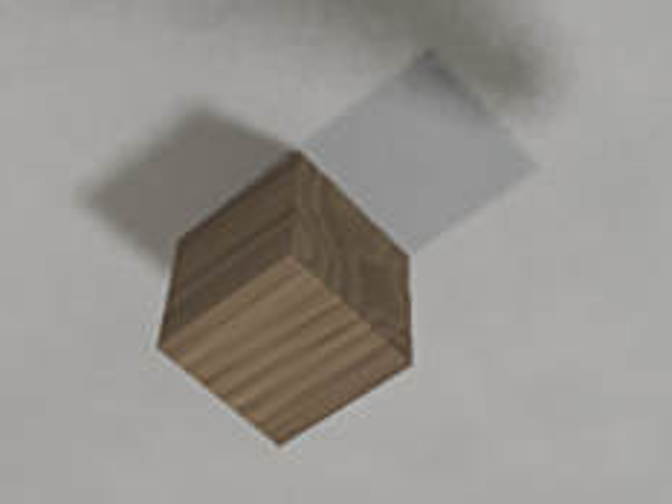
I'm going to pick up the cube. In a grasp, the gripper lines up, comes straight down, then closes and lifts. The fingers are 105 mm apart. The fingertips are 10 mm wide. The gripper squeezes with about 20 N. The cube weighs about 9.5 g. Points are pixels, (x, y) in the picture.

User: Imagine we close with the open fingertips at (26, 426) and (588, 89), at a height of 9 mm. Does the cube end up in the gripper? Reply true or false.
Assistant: true
